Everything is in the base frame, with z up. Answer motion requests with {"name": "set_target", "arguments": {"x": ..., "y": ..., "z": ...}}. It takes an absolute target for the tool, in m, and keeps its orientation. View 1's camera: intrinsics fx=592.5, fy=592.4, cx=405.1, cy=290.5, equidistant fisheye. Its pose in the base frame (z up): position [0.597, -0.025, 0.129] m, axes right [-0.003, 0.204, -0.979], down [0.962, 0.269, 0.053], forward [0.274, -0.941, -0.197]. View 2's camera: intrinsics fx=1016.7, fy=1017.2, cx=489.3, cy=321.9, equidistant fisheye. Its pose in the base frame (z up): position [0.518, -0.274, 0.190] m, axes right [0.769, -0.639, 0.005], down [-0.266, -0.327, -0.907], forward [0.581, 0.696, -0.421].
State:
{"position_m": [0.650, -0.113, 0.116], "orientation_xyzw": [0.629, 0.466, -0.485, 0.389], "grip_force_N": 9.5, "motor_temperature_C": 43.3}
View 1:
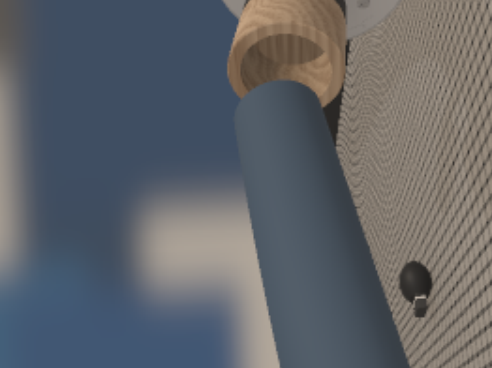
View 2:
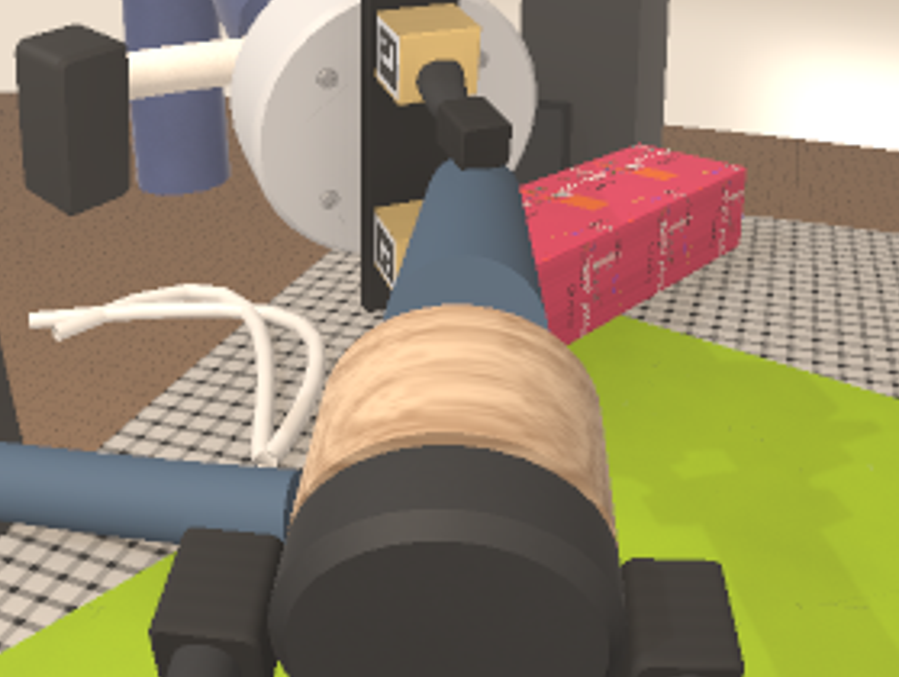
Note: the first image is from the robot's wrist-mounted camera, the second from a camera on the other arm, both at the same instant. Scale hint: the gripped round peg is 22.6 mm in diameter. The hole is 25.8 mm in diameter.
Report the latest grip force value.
9.5 N

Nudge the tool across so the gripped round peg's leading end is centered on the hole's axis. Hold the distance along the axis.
{"name": "set_target", "arguments": {"x": 0.650, "y": -0.113, "z": 0.116}}
